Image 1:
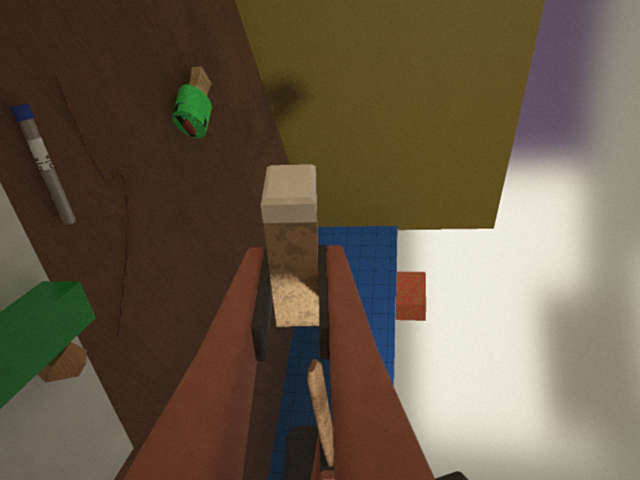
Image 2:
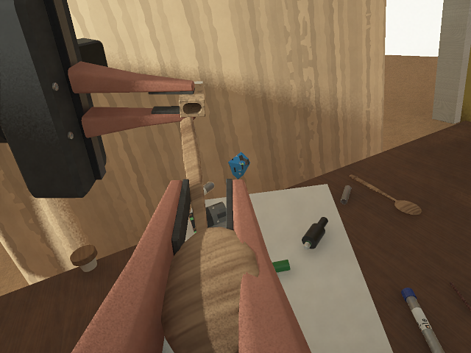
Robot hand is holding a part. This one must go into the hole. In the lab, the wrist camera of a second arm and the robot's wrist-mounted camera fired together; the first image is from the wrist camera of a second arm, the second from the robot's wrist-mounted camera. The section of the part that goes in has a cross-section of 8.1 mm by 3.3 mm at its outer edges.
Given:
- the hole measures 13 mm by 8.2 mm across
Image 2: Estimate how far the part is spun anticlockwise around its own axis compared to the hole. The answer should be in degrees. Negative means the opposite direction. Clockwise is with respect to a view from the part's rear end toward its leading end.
22

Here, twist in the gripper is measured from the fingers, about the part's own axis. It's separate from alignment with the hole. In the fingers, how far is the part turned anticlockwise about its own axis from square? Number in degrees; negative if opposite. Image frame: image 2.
22

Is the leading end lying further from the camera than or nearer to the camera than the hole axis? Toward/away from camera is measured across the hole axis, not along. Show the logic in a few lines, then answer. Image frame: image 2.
Image 2: leading end at [186, 119], hole at [192, 108]
Image 1: leading end at [313, 365], hole at [299, 304]
Let g be the gap along the axis, d the offset away from image 2's camera, and s the offset to the right in image 2
s ≈ -3.8 mm
In image 2 it looks 6.4 mm out along the axis: 0.36 g + 0.93 d + 0.02 s = 6.4
In image 1 it looks 20.4 mm out along the axis: 0.68 g + 0.01 d - 0.74 s = 20.4
Solving: g = 25.9 mm, d = -3.1 mm
=> Nearer

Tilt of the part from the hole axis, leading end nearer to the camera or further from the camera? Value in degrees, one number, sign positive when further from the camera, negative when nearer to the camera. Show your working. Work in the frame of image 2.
Leading end at [186, 119]
50 mm back along its center line: [191, 153]
If it were straight, that would be at [184, 160]
The difference has a component of 7.2 px nearer to the camera
At about 1.84 px/mm, that's 7.2 / 1.84 = 3.9 mm
Its rear end leans asin(3.9 / 50) = 4° that way, so its leading end points further from the camera
=> 4

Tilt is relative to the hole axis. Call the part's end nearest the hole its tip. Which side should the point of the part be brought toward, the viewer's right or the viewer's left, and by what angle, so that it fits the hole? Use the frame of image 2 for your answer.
The viewer's right, 3°

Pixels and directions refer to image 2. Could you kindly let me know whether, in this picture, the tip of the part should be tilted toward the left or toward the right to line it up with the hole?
The tip should be tilted toward the right.
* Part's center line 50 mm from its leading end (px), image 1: [325, 430]
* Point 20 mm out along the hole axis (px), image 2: [192, 120]
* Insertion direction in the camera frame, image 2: [-0.12, -0.55, 0.83]
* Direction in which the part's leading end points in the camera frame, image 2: [-0.18, -0.48, 0.86]
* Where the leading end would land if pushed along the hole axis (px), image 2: [186, 104]
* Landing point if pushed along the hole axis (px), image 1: [310, 313]

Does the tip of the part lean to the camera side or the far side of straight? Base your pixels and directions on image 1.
It leans to the camera side, by 4°.
